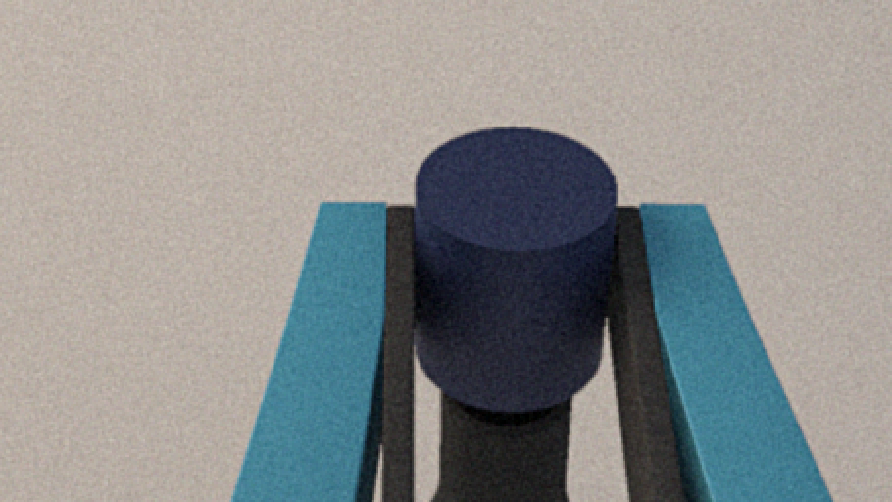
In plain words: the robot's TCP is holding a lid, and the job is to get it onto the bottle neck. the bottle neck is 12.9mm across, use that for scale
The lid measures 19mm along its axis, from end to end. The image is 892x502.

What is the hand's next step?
It's lined up and straight, so guide it straight on.
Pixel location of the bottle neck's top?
(507, 387)
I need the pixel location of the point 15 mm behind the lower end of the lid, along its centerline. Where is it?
(514, 223)
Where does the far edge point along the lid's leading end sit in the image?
(511, 287)
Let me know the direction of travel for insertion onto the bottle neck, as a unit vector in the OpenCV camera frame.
[-0.04, 0.74, 0.68]
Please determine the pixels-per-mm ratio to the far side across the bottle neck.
7.2
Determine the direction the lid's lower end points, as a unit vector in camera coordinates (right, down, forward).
[-0.04, 0.74, 0.68]
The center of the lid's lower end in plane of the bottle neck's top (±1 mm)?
No
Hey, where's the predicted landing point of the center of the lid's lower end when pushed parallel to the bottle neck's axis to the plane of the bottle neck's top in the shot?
(507, 388)
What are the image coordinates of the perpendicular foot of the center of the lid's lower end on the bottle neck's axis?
(509, 347)
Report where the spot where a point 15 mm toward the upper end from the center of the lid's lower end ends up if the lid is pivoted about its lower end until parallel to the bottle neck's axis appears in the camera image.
(515, 223)
